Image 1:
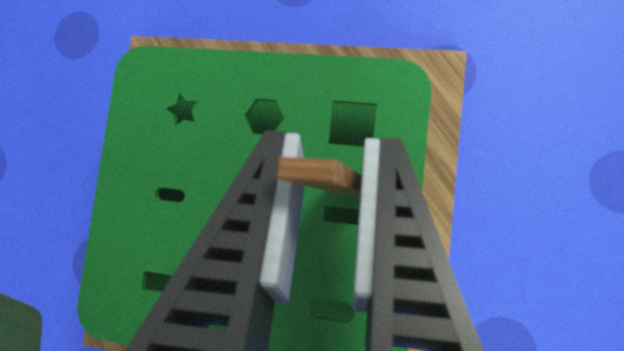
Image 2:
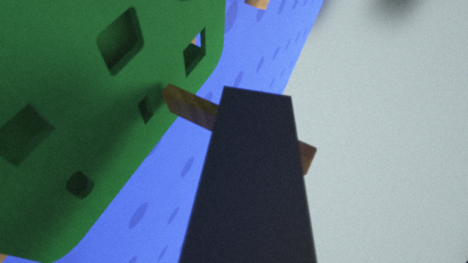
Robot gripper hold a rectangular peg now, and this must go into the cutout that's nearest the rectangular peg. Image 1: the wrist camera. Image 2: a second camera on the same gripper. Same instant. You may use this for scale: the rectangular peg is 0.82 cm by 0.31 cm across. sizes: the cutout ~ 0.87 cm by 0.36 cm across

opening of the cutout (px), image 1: x=342, y=215
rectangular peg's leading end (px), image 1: x=352, y=187
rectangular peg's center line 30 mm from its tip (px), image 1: x=319, y=174
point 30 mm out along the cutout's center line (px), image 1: x=325, y=216
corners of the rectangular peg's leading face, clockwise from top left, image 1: x=335, y=179, x=371, y=181, x=370, y=195, x=334, y=192
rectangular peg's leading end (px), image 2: x=168, y=97
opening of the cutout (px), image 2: x=146, y=110
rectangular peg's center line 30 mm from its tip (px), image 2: x=277, y=147
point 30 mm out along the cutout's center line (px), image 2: x=259, y=170
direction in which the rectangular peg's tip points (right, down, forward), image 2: [-0.87, -0.40, 0.29]
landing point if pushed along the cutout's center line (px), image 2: x=163, y=95
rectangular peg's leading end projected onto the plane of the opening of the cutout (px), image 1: x=353, y=187
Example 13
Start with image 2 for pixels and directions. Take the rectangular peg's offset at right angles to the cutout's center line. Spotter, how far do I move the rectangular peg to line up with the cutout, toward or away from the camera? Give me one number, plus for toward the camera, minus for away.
+4.5 mm
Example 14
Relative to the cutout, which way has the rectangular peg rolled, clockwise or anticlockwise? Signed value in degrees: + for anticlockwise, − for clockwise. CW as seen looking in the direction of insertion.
1.8
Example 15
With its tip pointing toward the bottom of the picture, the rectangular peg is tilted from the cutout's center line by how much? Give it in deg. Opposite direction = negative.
2.1
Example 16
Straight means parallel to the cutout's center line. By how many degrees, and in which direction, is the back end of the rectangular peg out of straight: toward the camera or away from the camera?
5.9°, toward the camera
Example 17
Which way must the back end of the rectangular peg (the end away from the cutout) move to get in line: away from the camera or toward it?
Away from the camera
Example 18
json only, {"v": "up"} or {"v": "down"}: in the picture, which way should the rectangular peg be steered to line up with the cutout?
{"v": "down"}
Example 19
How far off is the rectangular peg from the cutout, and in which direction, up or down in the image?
5.1 mm up
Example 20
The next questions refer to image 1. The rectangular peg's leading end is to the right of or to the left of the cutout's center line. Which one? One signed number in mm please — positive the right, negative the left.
2.6
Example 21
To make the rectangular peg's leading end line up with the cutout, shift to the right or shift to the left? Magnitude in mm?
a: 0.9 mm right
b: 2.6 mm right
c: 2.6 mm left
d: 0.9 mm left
c
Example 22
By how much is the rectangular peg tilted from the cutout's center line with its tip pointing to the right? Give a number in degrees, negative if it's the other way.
6.3
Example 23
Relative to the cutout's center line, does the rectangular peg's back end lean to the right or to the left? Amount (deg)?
left, 6.3°
